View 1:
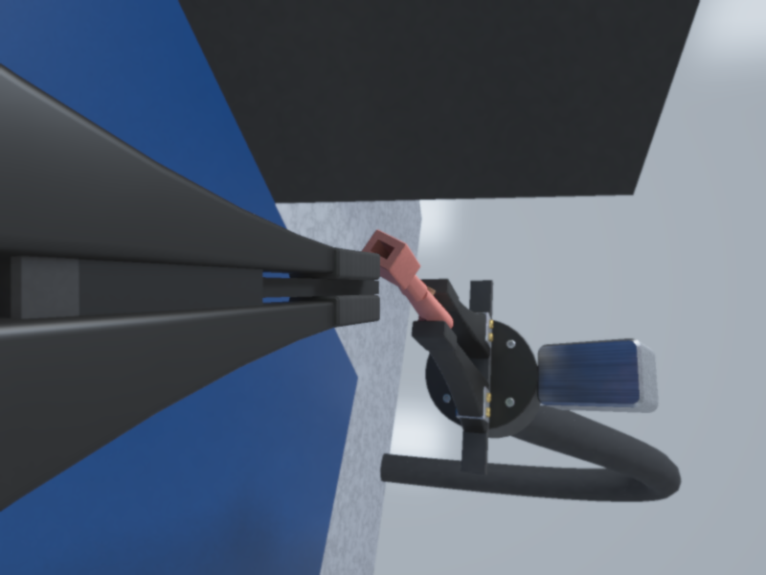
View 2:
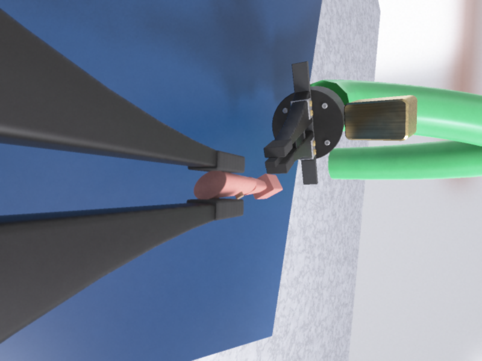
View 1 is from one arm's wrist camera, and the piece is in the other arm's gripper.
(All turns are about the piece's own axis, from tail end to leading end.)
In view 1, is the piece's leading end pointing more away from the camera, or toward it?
toward
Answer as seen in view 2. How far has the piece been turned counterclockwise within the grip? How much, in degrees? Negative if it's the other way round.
29
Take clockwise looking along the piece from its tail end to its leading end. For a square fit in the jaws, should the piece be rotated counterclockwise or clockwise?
clockwise
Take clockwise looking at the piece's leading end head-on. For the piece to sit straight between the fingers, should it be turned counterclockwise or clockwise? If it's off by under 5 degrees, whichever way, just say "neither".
counterclockwise
